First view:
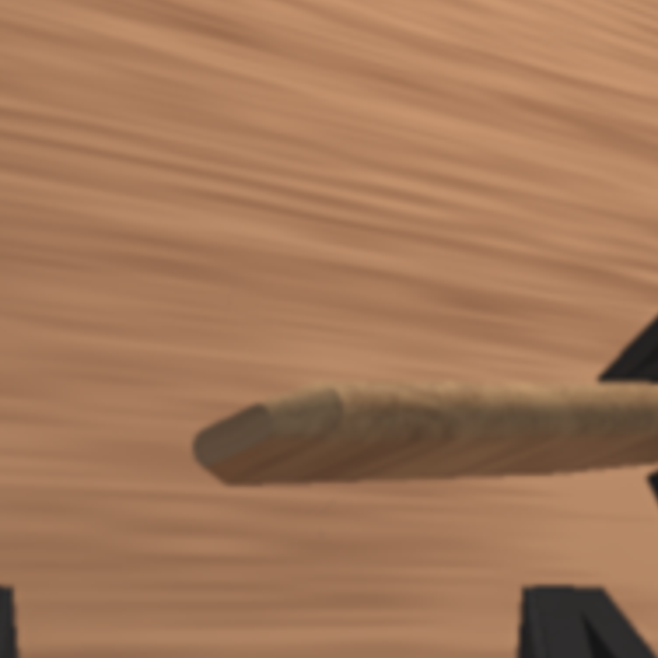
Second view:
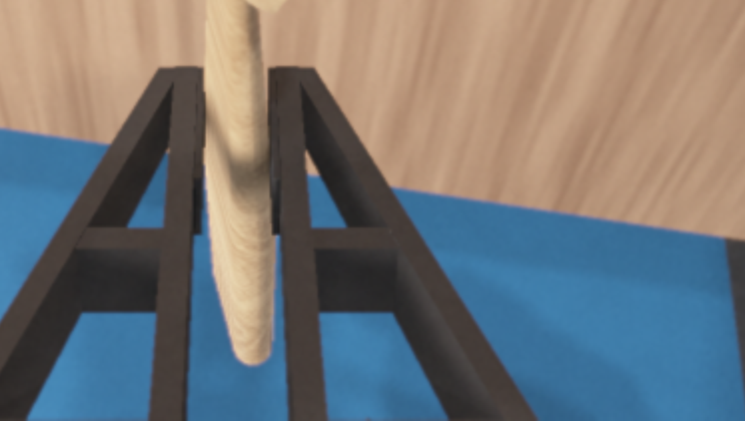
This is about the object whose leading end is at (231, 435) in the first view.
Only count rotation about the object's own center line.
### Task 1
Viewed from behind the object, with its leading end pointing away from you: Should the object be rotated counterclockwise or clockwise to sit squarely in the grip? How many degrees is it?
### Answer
Clockwise, 15°
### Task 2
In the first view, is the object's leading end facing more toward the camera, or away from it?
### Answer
Toward
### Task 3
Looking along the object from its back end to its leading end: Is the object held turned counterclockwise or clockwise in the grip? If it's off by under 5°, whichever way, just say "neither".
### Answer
Counterclockwise
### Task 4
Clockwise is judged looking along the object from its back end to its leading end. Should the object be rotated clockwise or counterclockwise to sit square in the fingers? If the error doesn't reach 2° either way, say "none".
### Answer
Clockwise
